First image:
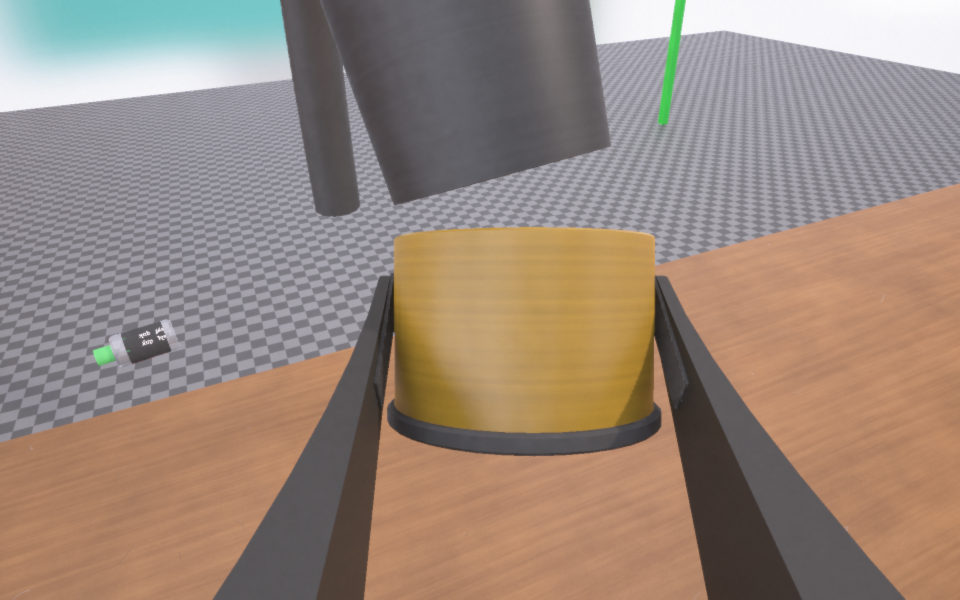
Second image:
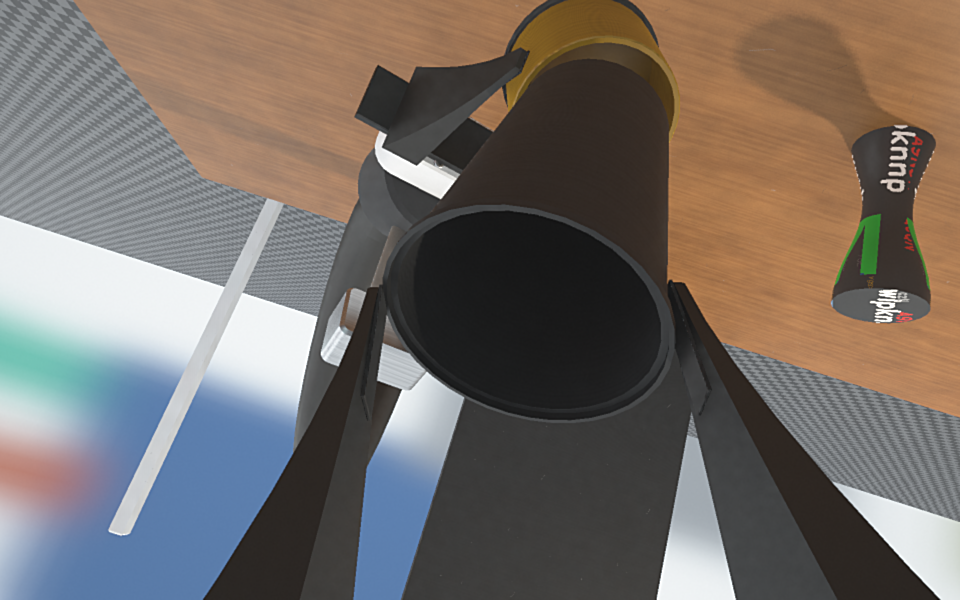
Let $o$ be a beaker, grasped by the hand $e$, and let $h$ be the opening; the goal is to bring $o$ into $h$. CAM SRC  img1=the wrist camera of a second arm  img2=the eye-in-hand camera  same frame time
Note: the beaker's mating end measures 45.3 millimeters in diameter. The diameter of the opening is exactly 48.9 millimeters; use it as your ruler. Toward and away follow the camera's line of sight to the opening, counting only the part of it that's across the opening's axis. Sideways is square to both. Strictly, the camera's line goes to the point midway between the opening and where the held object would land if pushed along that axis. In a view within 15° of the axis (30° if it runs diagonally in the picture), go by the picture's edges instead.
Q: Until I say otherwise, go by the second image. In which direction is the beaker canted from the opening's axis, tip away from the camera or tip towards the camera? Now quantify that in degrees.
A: 7 deg away

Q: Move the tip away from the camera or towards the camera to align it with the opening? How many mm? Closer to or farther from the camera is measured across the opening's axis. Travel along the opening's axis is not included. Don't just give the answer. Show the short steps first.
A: The second image: tip at (588, 136), opening at (594, 122)
The first image: tip at (501, 176), opening at (522, 238)
Let g be the gap along the axis, d the offset away from the second image's camera, and s the offset to the right in the second image
s ≈ -2.8 mm
In the second image it looks 3.2 mm out along the axis: 0.49 g + 0.87 d + 0.01 s = 3.2
In the first image it looks 12.8 mm out along the axis: 1.0 g + 0.04 d - 0.06 s = 12.8
Solving: g = 12.8 mm, d = -3.5 mm
Answer: 3.5 mm away

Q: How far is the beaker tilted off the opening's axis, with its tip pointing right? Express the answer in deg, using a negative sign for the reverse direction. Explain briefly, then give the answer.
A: Tip at (588, 136)
50 mm back along its center line: (552, 237)
If it were straight, that would be at (618, 244)
The difference has a component of 60.9 px left
At about 4.37 px/mm, that's 60.9 / 4.37 = 13.9 mm
Its back end leans asin(13.9 / 50) = 16° that way, so its tip points right
Answer: 16

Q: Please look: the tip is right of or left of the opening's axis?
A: Left
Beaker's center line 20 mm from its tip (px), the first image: (475, 77)
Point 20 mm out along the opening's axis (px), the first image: (522, 141)
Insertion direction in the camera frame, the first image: [0.00, 1.00, 0.03]
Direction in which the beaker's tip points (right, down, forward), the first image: [0.26, 0.95, 0.19]
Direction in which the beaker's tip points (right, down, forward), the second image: [0.30, -0.66, 0.69]
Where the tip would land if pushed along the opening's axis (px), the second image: (582, 116)
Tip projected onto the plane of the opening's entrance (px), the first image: (500, 238)
